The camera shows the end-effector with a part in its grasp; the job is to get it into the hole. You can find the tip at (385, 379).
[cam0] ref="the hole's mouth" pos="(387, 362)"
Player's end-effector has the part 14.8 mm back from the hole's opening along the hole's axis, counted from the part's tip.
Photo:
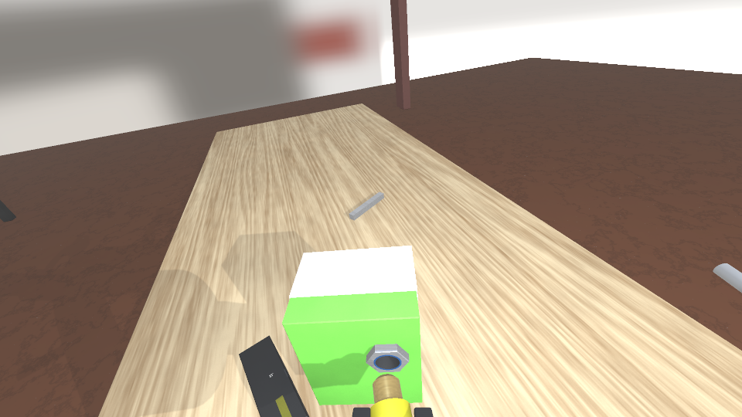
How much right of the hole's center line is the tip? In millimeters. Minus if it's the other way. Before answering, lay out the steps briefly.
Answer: Tip at (385, 379), hole at (387, 362)
Gap along the axis ≈ 14.8 mm
Pushed straight in, it lands at (385, 351)
Its miss has a component of 2.3 px left
Scale that way ≈ 1.74 px/mm
Offset = 2.3 / 1.74 = 1.3 mm
Answer: -1.3
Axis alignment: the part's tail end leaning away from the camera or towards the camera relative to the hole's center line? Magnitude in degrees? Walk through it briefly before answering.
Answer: If it were straight, the part would be seen about 64° from end-on
It's seen about 63° from end-on
Its tail end leans 64 - 63 = 1° towards the camera, so its tip points away from the camera
Answer: towards, 1°
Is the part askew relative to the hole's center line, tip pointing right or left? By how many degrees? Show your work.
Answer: Tip at (385, 379)
10 mm back along its center line: (388, 399)
If it were straight, that would be at (385, 400)
The difference has a component of 2.7 px right
At about 2.03 px/mm, that's 2.7 / 2.03 = 1.3 mm
Its tail end leans asin(1.3 / 10) = 7° that way, so its tip points left
Answer: left, 7°
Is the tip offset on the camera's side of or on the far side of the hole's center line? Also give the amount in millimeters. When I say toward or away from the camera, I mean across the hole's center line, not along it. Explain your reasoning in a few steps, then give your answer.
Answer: Tip at (385, 379), hole at (387, 362)
Gap along the axis ≈ 14.8 mm
Pushed straight in, it lands at (385, 351)
Its miss has a component of 10.8 px towards the camera
Scale that way ≈ 0.96 px/mm
Offset = 10.8 / 0.96 = 11.3 mm
Answer: camera's side, 11.3 mm
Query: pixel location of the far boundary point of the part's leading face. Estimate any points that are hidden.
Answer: (385, 384)
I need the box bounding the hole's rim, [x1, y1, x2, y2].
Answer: [375, 355, 399, 369]
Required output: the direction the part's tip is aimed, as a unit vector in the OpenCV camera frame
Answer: [-0.11, -0.53, 0.84]
